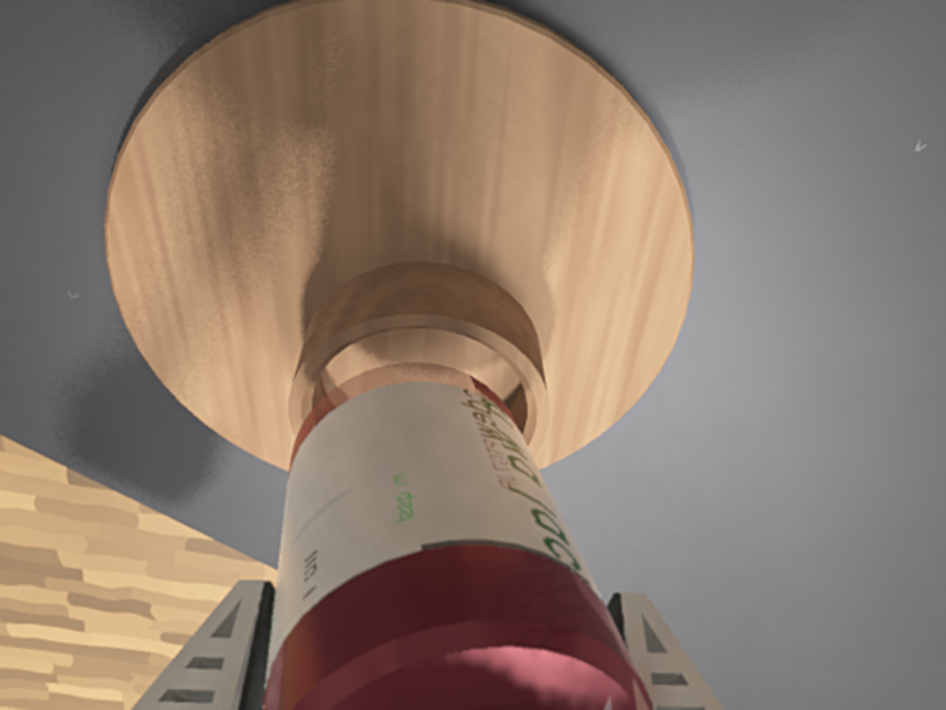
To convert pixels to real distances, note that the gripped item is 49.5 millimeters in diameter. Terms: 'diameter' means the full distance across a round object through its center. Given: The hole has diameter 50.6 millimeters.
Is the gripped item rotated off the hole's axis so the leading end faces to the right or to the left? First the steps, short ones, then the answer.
Leading end at (408, 463)
50 mm back along its center line: (439, 636)
If it were straight, that would be at (392, 694)
The difference has a component of 42.5 px to the right
At about 6.41 px/mm, that's 42.5 / 6.41 = 6.6 mm
Its back end leans asin(6.6 / 50) = 8° that way, so its leading end points to the left
So: left
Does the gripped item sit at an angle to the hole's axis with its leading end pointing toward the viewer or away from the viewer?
away
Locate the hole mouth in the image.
(420, 420)
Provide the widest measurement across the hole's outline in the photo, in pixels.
218
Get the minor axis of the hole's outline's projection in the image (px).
158
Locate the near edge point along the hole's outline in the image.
(425, 334)
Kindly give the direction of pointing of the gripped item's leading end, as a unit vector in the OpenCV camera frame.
[-0.18, -0.39, 0.90]
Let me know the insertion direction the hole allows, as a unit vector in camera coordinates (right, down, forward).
[-0.02, -0.62, 0.78]
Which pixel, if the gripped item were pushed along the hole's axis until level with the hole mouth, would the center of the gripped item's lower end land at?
(411, 418)
